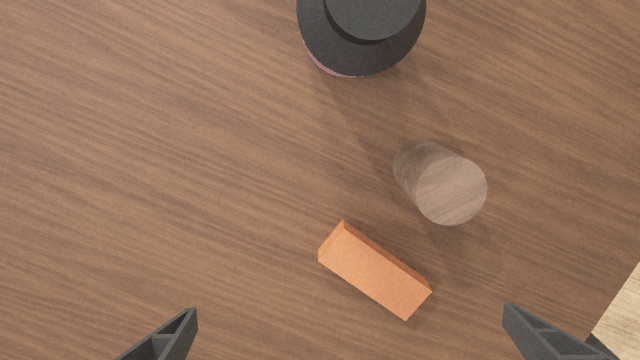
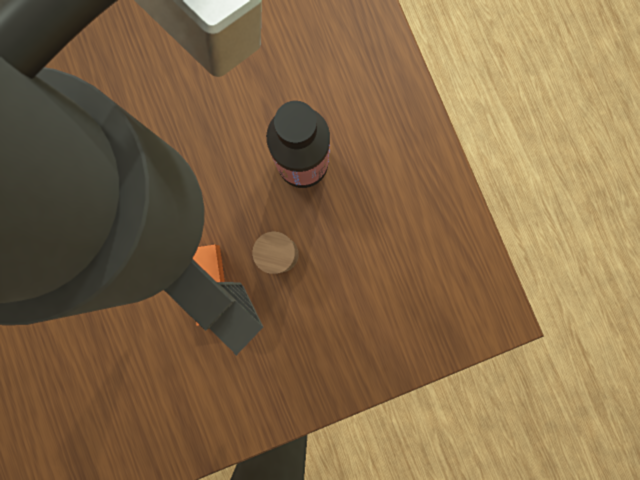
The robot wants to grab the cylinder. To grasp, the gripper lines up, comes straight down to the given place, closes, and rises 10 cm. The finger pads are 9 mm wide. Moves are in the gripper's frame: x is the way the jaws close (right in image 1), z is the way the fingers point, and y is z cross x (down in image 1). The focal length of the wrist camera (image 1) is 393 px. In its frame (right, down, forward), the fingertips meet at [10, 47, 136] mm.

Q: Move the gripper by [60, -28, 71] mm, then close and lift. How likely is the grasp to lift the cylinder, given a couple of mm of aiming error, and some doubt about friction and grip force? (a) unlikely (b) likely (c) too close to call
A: b

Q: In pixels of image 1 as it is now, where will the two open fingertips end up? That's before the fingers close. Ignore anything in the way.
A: [352, 184] and [561, 181]

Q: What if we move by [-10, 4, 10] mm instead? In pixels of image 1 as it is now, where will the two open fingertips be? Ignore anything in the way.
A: [178, 312] and [461, 308]

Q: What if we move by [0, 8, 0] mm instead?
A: [199, 337] and [500, 333]

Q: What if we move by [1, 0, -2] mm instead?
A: [197, 322] and [508, 318]
